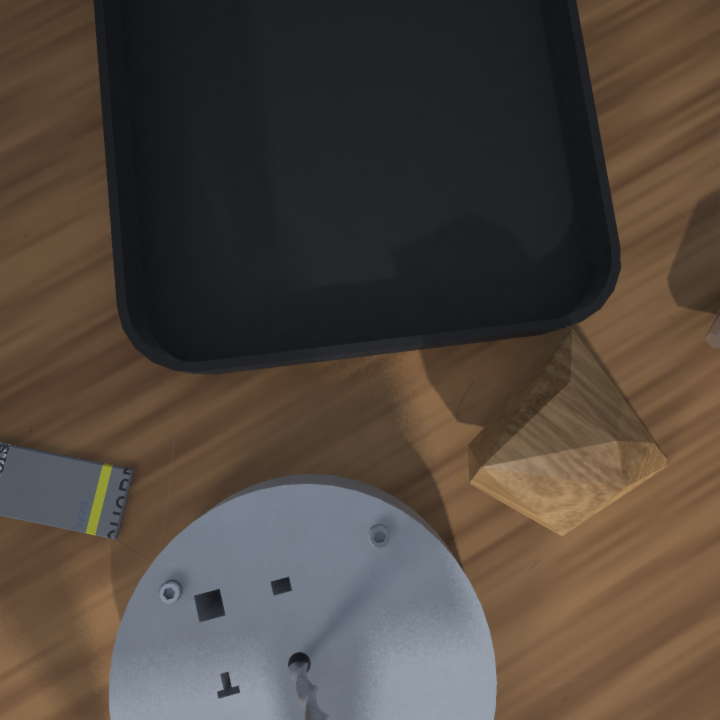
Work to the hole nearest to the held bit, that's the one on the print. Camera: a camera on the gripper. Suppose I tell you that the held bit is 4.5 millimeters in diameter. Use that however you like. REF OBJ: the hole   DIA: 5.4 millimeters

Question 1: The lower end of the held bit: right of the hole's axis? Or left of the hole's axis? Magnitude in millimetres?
left, 0.1 mm
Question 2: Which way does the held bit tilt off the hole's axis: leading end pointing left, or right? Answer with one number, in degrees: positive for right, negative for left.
-14.3
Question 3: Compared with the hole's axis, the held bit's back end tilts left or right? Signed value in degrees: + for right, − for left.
14.3
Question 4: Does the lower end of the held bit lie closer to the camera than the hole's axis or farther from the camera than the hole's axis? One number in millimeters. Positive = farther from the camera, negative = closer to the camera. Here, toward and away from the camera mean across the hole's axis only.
0.1
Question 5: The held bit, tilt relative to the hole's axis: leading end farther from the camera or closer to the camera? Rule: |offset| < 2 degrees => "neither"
farther
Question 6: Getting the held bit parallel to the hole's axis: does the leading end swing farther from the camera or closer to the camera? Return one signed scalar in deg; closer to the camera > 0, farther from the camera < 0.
9.0
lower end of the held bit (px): (298, 666)
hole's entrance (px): (299, 664)
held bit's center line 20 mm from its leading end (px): (314, 711)
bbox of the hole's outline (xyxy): [288, 652, 310, 676]
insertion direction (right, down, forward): [-0.01, 0.09, 1.00]
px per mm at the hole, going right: 4.2
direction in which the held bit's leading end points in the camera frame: [-0.28, 0.18, 0.94]
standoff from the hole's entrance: 0.8 mm
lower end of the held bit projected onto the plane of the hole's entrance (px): (298, 664)
